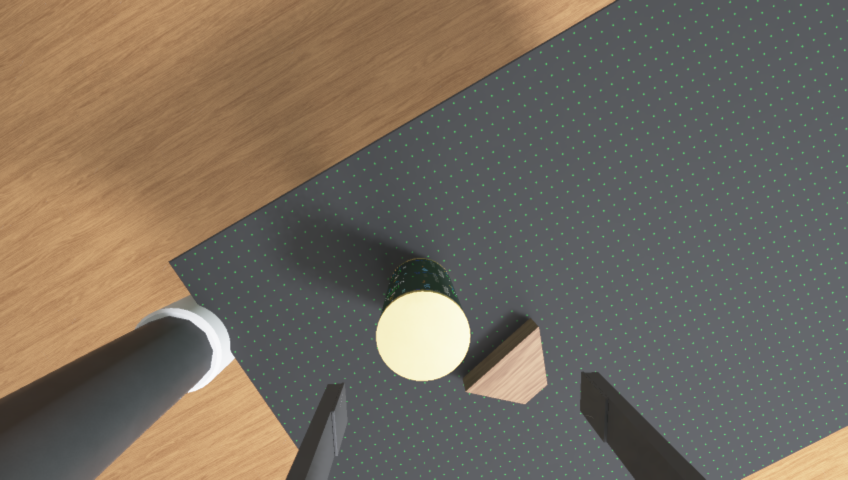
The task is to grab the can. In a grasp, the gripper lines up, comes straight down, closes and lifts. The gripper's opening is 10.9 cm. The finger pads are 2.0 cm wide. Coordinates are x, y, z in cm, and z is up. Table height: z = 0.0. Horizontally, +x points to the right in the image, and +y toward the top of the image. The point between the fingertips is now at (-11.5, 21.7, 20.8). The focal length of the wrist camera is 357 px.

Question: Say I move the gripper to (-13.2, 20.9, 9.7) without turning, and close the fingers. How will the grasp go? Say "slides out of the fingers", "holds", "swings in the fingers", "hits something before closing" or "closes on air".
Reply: holds

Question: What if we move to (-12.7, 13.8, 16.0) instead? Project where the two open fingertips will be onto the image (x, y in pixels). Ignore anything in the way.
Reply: (345, 473) and (518, 465)

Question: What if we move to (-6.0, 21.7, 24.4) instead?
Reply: (478, 457) and (769, 442)

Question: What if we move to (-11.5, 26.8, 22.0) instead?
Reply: (337, 303) and (600, 292)

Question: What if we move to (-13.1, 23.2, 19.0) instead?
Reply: (318, 354) and (533, 345)

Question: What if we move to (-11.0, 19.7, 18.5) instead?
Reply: (364, 410) and (567, 401)

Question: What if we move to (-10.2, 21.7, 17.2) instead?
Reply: (381, 363) and (573, 354)

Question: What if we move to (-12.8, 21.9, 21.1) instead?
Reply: (314, 403) and (554, 392)

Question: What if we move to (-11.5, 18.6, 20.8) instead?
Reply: (348, 463) and (576, 452)
